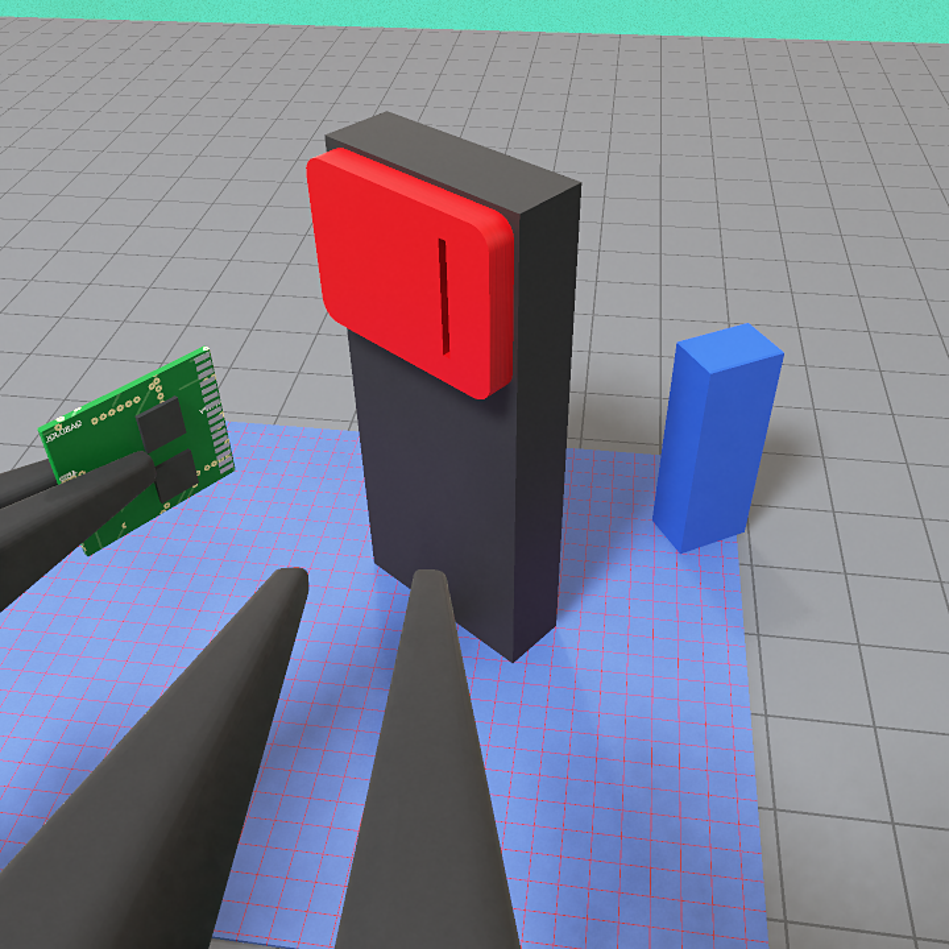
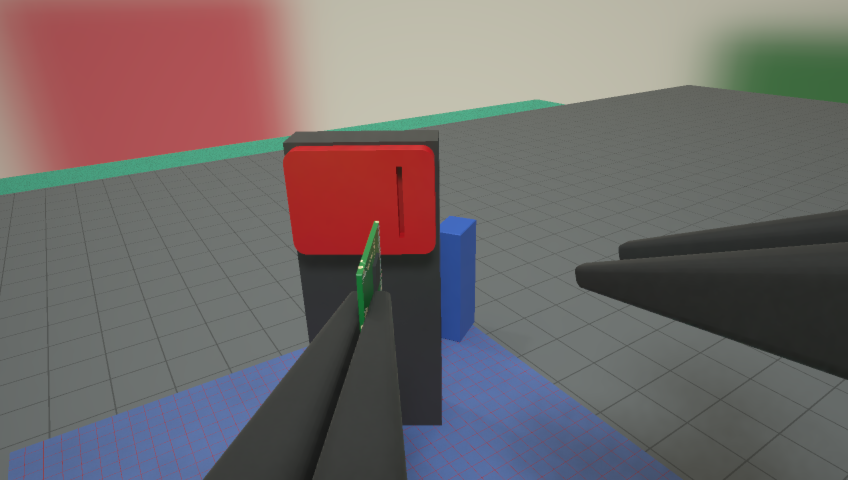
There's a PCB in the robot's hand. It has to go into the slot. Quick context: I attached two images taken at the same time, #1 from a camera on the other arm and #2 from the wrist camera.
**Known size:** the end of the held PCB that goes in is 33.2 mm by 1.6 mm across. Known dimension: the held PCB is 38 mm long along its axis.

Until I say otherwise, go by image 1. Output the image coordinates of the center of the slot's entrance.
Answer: [444, 300]
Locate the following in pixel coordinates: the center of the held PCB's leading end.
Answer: [221, 410]
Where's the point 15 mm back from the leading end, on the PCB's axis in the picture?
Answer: [162, 443]
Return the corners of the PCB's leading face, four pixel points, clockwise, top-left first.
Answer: [205, 345], [210, 348], [236, 470], [231, 467]
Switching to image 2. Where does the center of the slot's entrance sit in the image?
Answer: [400, 203]
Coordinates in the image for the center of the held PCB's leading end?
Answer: [378, 266]
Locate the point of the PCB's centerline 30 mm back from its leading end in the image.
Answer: [366, 314]
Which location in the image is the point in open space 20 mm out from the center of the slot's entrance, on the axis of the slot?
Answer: [396, 219]
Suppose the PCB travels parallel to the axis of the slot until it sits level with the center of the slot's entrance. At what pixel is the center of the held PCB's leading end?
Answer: [396, 199]
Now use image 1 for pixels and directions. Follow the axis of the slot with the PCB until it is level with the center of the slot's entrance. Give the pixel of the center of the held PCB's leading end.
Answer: [439, 292]
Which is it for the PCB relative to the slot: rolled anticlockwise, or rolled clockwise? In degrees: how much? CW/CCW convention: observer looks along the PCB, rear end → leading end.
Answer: Clockwise, 1°
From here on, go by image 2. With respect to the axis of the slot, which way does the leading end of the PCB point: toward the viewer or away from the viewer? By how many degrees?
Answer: 0°
